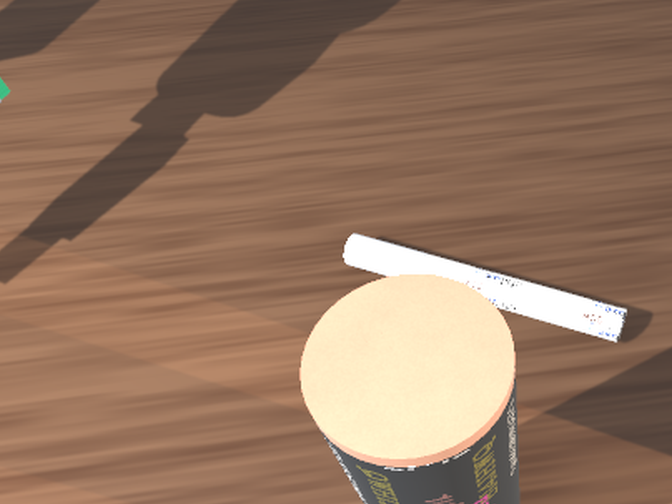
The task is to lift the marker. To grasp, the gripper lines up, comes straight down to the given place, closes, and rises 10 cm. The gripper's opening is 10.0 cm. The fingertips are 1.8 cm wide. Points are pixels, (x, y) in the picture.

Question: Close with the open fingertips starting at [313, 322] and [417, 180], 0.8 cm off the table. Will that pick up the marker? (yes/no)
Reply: yes
